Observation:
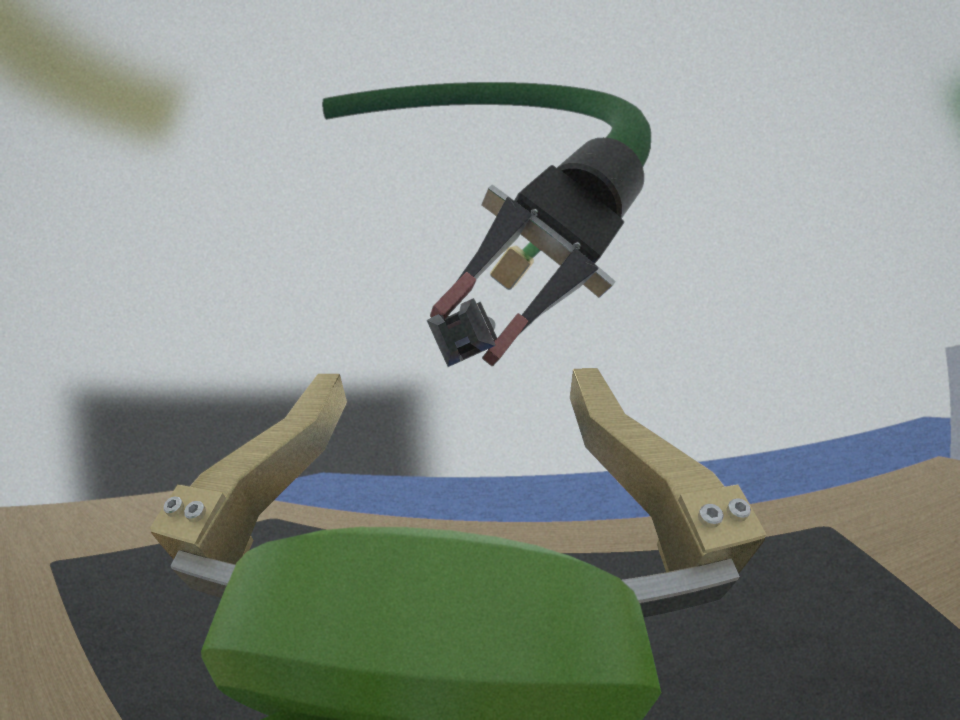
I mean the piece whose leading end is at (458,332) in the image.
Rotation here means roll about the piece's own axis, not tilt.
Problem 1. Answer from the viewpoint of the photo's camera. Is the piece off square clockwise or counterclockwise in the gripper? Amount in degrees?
clockwise, 27°

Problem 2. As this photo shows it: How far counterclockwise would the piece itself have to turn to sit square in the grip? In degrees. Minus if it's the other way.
27

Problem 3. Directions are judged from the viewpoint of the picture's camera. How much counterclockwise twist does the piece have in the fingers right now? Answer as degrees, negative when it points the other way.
-27
